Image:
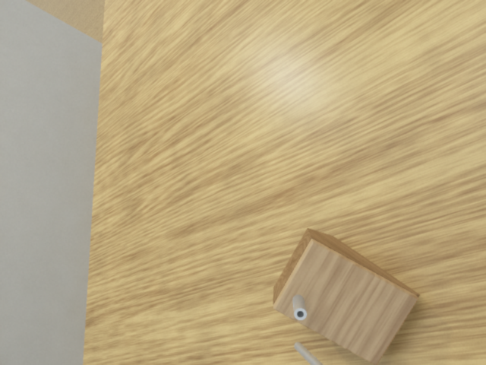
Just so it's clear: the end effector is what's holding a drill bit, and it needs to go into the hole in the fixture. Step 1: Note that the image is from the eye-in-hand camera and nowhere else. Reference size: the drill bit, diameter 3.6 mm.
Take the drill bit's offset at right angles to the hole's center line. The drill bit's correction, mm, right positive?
4 mm
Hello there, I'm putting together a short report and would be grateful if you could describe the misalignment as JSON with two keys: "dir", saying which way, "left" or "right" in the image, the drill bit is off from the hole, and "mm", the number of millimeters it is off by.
{"dir": "left", "mm": 4}
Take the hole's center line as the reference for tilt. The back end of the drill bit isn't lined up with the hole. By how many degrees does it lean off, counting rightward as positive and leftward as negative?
+18°
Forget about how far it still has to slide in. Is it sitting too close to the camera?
Yes
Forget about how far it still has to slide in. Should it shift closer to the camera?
No
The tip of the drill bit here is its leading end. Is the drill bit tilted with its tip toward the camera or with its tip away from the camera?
It's tilted 8° with its tip away from the camera.
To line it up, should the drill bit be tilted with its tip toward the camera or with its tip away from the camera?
Tilt it 8° with its tip toward the camera.
